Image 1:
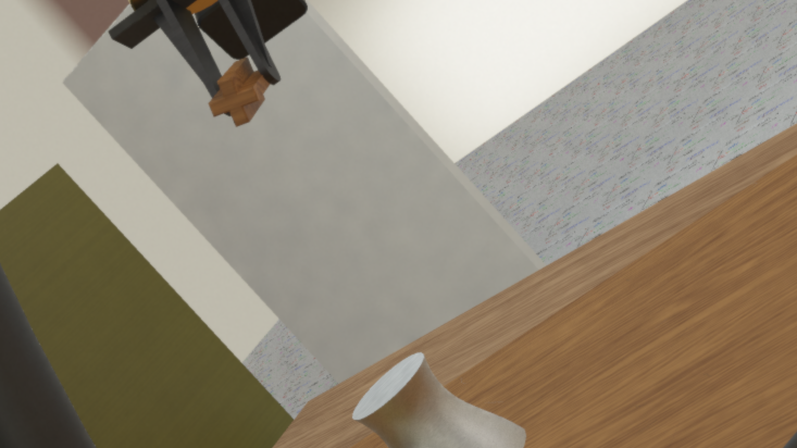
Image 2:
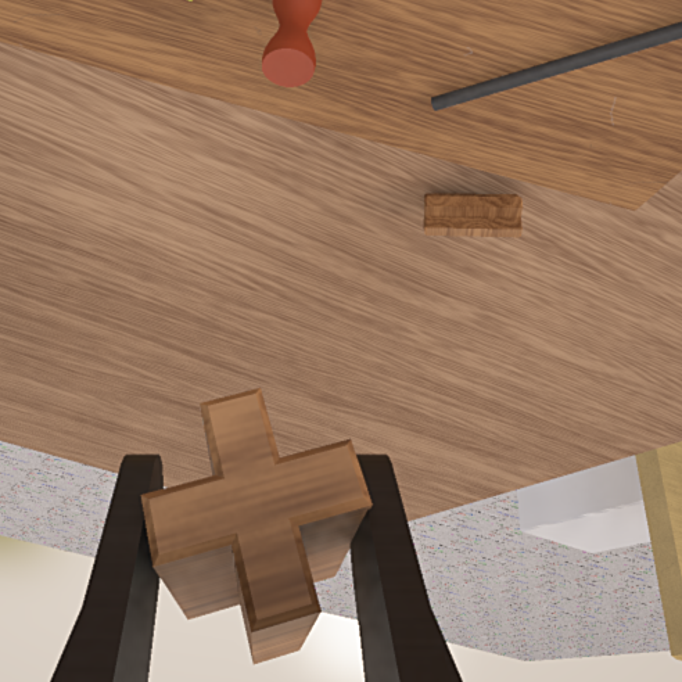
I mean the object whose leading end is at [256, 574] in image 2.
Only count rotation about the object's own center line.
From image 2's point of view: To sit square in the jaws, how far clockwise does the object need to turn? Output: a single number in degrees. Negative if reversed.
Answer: 15

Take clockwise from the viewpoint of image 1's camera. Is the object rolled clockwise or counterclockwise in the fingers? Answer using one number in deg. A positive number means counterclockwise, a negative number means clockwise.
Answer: -15

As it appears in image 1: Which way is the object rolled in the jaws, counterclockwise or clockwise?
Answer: clockwise

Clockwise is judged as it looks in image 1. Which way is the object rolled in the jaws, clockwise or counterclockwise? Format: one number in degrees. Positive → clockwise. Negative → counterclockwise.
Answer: 15
